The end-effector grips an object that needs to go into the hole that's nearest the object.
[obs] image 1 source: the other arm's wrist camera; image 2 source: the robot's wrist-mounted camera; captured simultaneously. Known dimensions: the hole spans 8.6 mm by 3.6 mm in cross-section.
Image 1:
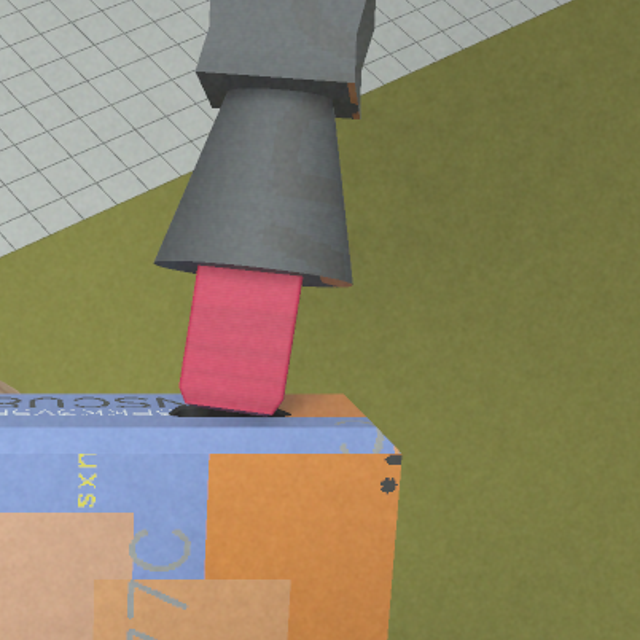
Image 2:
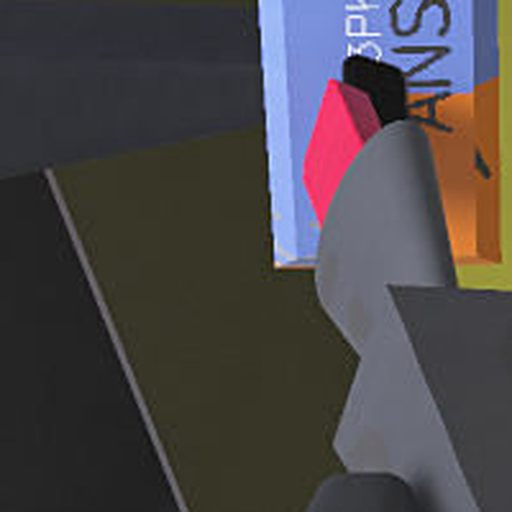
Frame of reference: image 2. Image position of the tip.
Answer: (332, 122)

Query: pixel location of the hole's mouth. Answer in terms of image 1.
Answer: (227, 410)

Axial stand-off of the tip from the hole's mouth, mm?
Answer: 0.6 mm

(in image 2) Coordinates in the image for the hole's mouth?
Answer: (376, 119)

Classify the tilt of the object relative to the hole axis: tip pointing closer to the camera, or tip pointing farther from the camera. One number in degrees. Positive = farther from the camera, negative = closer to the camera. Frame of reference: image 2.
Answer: -7.2

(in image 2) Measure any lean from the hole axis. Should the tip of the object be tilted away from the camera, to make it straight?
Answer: Yes

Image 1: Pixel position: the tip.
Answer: (230, 410)

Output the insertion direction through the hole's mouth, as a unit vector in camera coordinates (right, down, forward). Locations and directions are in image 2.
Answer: [-0.01, -0.45, 0.89]

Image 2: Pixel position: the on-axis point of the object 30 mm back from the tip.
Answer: (470, 457)

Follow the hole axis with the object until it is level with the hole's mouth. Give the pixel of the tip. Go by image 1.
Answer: (229, 418)

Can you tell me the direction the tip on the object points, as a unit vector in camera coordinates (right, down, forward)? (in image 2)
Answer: [-0.29, -0.56, 0.78]

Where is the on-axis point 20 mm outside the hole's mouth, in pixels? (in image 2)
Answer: (364, 293)

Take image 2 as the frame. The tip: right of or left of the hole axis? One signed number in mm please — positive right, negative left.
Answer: -2.7

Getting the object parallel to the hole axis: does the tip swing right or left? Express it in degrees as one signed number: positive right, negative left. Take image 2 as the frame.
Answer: 17.0

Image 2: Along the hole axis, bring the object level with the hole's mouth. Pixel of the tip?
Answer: (333, 117)

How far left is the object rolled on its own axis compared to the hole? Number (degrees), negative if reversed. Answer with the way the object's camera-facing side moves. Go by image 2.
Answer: -16.7

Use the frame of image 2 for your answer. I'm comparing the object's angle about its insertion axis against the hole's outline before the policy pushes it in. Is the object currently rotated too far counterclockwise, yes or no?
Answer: No.
